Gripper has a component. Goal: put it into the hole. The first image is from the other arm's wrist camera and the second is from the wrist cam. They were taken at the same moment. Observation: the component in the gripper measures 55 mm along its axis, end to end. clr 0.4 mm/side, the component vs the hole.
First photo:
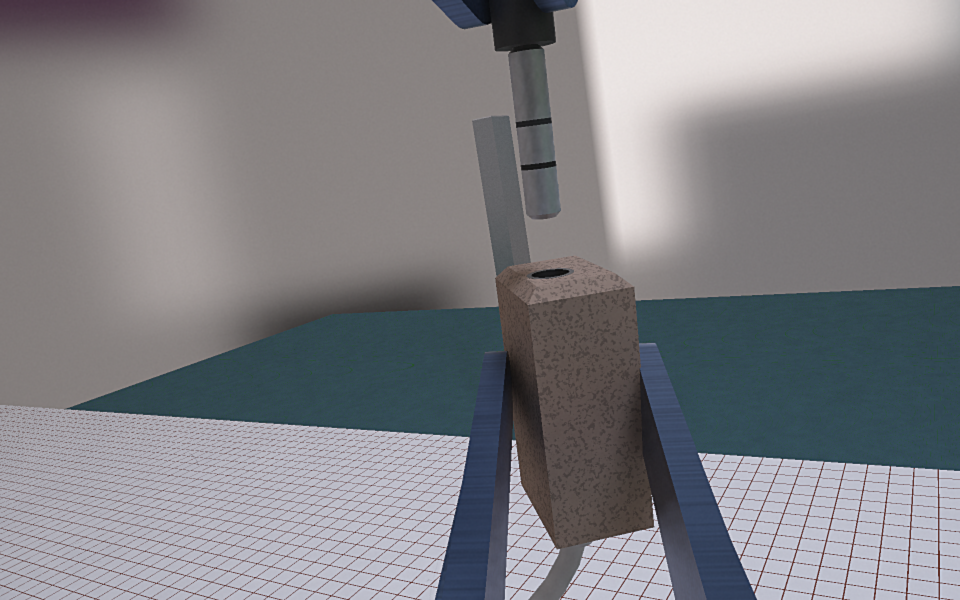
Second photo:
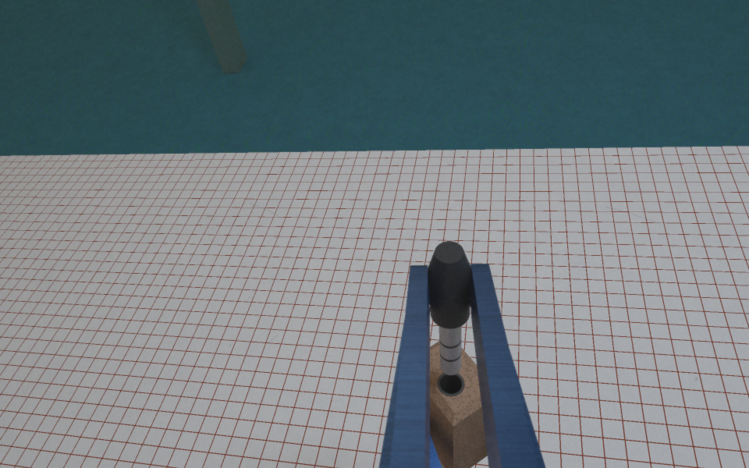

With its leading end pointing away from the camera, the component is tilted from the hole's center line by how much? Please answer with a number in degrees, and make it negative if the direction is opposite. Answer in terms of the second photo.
0
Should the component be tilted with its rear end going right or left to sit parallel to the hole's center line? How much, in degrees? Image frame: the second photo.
0°
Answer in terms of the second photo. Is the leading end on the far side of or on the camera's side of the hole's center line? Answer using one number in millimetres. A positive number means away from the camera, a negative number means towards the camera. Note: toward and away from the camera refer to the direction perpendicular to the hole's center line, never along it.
0.0
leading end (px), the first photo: [544, 217]
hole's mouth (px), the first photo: [550, 273]
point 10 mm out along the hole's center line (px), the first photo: [544, 220]
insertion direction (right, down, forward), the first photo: [0.13, 0.97, 0.22]
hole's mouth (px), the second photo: [450, 383]
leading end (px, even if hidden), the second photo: [450, 367]
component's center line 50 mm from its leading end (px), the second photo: [449, 265]
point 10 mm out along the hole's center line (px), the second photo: [450, 368]
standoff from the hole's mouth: 10.5 mm
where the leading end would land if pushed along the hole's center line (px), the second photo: [450, 383]
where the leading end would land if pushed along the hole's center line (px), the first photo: [550, 273]
